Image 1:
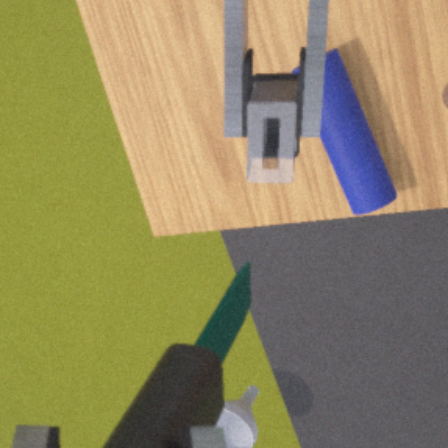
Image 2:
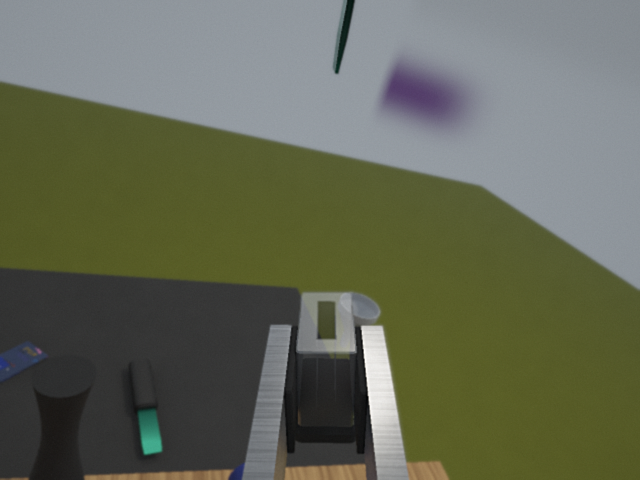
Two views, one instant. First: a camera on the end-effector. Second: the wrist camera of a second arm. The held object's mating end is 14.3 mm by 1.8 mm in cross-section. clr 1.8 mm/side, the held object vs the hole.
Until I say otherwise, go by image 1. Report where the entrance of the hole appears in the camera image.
[270, 144]
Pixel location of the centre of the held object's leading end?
[249, 282]
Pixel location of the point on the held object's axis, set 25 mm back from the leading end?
[221, 332]
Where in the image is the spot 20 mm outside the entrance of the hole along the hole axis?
[267, 166]
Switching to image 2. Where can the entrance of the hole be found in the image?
[326, 319]
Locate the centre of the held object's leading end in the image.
[335, 71]
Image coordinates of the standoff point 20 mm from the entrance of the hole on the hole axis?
[326, 256]
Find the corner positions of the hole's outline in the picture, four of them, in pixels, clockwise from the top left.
[317, 301], [335, 301], [336, 339], [316, 339]
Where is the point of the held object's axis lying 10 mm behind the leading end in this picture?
[343, 27]
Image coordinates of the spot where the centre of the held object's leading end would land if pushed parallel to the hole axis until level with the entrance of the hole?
[332, 288]
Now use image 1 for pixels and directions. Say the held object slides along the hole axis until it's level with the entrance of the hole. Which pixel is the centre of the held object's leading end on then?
[263, 188]
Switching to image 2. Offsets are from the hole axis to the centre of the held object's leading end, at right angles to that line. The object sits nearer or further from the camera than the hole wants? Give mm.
Further, 16 mm.
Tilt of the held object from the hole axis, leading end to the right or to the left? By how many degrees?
11° left
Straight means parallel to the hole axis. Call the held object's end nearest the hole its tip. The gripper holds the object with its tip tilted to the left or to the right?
The tip is tilted to the left.
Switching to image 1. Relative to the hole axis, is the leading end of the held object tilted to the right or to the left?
Right
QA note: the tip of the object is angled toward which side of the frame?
Right
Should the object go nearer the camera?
Yes
